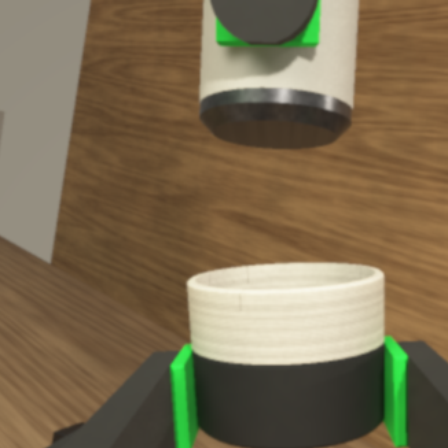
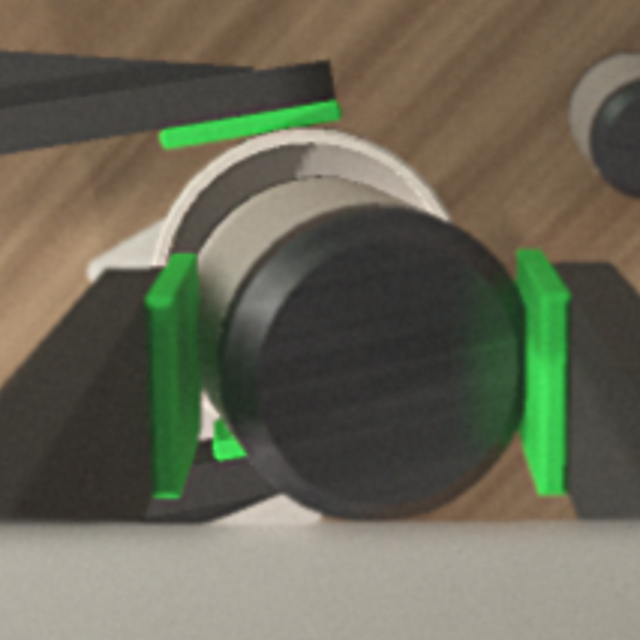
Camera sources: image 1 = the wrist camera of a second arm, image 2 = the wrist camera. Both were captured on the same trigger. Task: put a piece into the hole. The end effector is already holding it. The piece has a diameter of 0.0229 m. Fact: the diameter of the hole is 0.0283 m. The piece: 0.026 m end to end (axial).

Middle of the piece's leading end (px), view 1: [274, 136]
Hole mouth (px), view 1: [285, 275]
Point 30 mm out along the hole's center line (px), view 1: [276, 73]
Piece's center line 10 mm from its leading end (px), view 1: [278, 68]
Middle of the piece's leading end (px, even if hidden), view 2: [311, 308]
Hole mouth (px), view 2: [308, 289]
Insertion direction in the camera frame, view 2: [-0.01, -0.13, 0.99]
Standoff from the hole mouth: 21.1 mm
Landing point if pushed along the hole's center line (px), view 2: [308, 282]
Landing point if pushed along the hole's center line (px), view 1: [280, 275]
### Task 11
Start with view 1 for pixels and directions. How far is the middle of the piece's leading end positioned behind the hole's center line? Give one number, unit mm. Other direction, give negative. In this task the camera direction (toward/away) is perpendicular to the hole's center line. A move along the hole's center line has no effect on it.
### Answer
0.1
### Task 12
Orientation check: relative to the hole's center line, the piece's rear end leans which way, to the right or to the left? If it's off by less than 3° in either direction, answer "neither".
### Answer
Right
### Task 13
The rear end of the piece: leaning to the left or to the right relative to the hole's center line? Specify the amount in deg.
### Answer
5° right
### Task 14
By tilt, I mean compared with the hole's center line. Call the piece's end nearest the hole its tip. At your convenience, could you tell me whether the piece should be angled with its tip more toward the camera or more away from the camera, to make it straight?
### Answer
Away
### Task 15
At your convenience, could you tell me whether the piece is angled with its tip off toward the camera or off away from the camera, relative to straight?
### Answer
Toward
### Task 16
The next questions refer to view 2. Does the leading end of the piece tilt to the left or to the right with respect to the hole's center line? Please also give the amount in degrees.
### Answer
11° left
